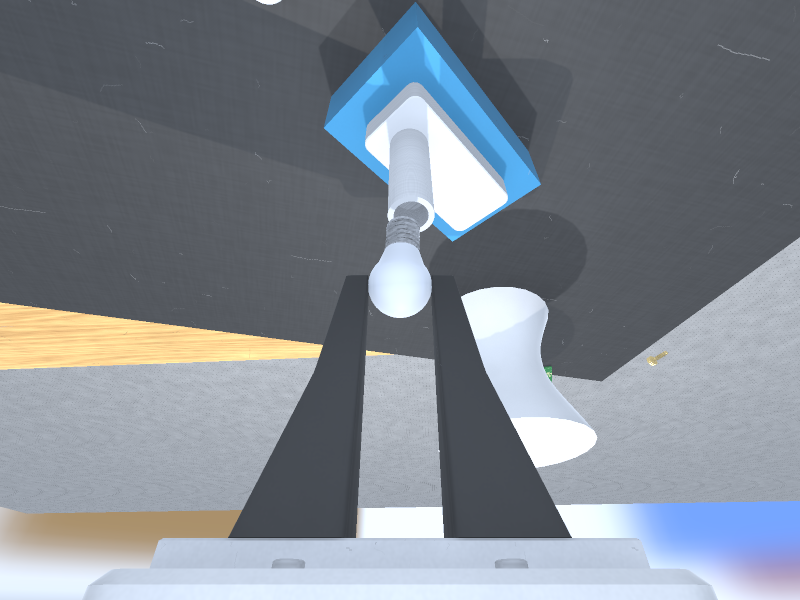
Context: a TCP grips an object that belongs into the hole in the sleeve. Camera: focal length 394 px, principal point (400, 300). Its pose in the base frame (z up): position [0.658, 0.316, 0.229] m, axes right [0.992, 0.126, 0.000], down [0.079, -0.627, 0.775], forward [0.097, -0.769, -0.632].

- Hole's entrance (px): (411, 215)
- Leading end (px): (403, 227)
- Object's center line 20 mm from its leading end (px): (400, 273)
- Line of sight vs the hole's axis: 39°
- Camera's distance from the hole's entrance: 14.8 cm
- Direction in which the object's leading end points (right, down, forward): [0.05, -0.85, 0.53]
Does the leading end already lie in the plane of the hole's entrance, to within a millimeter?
No
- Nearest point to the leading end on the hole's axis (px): (411, 231)
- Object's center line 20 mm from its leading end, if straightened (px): (403, 268)
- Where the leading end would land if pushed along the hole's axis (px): (403, 211)
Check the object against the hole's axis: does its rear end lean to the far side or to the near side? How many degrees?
7° to the far side
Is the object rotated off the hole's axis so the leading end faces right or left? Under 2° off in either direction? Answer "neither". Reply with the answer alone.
Right
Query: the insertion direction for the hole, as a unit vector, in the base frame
[0.00, 0.00, -1.00]
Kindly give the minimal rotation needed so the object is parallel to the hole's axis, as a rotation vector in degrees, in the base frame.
[-8, 2, 0]
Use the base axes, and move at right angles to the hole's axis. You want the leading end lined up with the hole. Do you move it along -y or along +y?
-y
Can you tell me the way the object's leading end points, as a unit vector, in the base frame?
[0.03, 0.13, -0.99]
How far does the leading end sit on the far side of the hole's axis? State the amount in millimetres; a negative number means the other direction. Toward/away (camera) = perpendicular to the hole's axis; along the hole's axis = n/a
-2
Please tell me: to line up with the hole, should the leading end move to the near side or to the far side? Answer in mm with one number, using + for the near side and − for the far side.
-2
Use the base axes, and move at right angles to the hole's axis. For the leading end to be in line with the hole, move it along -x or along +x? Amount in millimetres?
3 mm +x
